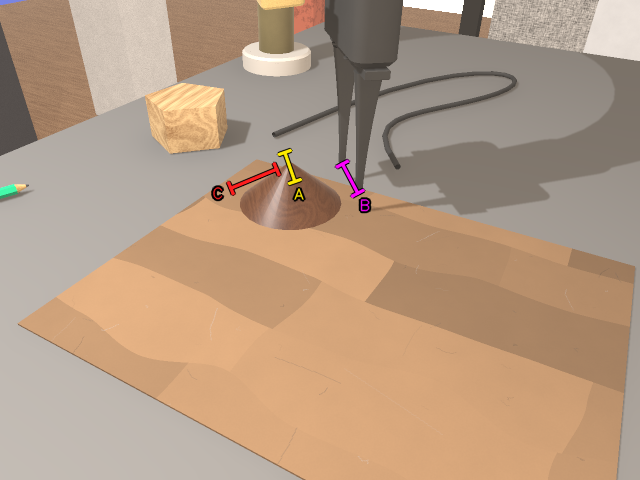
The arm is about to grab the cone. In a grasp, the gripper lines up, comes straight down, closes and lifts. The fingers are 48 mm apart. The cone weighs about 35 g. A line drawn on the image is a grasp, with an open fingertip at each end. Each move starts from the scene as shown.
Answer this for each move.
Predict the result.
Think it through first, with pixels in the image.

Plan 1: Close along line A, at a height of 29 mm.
Open fingertips: (284, 152) and (294, 181)
Way in: clear.
The fingers overlap it by 5 mm from their tips.
They meet a corner or a slope.
That's too steep for friction to hold.
Answer: It slips out of the fingers as they lift.

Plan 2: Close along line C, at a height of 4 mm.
Open fingertips: (230, 188) and (276, 169)
Way in: clear.
Between the pads: nothing. They close 5 mm to the side of it.
Answer: The fingers miss it, and close on air.
